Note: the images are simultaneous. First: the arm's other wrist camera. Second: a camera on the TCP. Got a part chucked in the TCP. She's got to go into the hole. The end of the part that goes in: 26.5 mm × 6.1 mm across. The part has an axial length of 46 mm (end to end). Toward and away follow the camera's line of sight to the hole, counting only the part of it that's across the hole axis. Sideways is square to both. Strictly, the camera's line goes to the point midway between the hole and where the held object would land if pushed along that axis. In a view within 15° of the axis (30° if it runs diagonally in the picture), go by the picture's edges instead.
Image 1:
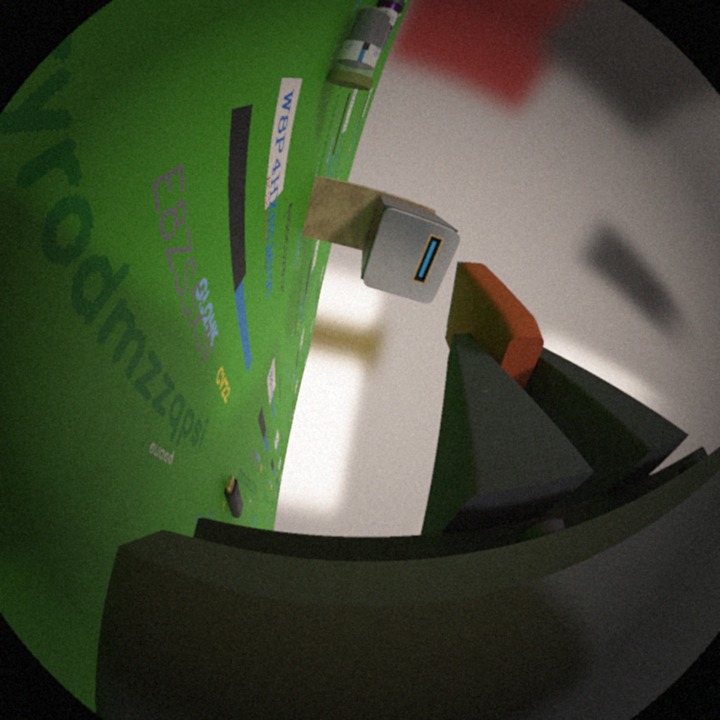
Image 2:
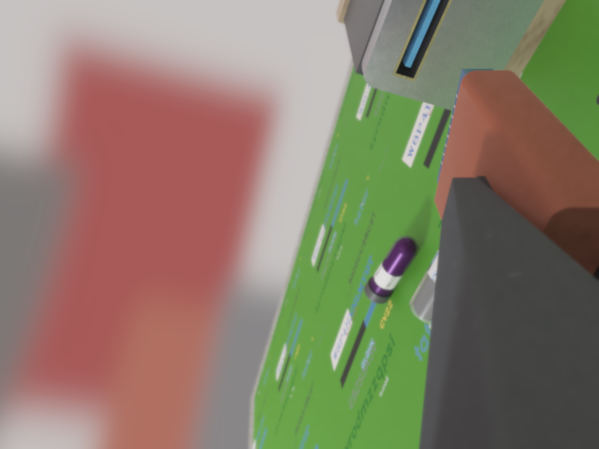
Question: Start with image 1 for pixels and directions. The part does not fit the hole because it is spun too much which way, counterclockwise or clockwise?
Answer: counterclockwise
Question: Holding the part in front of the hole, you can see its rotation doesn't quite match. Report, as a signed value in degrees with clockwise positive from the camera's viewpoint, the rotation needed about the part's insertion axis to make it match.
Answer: +16 degrees
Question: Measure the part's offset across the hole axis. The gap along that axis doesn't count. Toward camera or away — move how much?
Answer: 3 mm away from the camera.
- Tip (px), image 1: (459, 295)
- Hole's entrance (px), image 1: (427, 260)
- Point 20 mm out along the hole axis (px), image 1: (435, 273)
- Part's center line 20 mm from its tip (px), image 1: (477, 325)
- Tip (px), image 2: (462, 129)
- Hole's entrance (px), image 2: (422, 34)
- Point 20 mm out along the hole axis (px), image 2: (438, 57)
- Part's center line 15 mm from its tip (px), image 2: (483, 166)
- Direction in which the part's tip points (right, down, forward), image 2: [0.00, -0.64, 0.77]
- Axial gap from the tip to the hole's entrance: 53 mm
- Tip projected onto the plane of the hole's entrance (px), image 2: (416, 48)
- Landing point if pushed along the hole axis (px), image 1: (430, 252)
